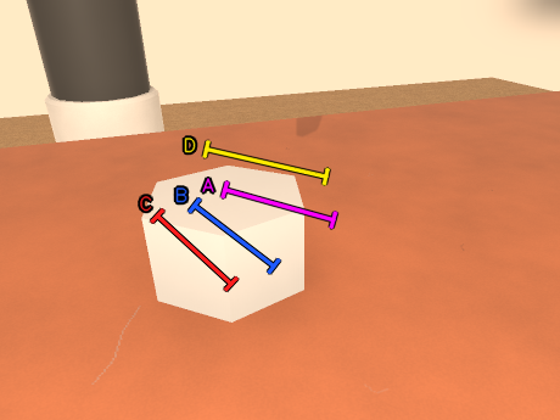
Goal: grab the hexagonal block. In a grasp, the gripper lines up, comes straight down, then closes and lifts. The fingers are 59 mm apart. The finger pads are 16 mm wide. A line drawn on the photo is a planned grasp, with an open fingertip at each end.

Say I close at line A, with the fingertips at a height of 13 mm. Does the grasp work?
No.
